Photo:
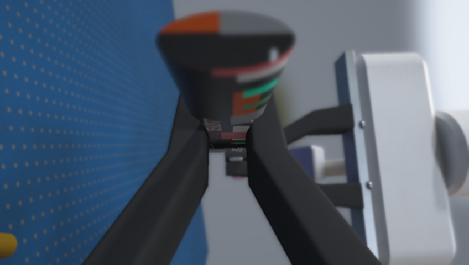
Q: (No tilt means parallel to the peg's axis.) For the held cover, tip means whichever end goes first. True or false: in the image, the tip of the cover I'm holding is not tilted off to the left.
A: False

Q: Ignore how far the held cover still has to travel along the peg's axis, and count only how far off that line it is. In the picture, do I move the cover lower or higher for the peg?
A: Move it higher in the picture.

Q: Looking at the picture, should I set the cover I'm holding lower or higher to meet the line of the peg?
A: higher

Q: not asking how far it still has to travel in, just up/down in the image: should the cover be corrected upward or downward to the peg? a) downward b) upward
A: b

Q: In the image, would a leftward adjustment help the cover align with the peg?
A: No

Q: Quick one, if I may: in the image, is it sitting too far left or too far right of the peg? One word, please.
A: left

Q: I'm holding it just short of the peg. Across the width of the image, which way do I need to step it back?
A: To the right.
